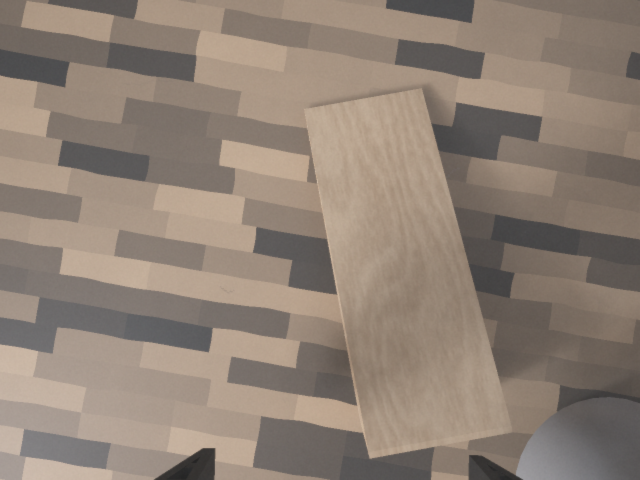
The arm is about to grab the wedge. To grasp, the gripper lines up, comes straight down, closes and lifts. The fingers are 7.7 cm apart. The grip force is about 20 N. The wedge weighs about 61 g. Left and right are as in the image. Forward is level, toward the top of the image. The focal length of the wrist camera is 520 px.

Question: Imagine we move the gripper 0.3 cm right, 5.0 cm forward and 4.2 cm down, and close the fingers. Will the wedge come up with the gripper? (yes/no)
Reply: no

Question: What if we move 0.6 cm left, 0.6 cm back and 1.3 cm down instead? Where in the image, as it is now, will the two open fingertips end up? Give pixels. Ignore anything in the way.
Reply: [205, 469] and [439, 475]

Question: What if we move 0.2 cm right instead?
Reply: [223, 469] and [476, 475]
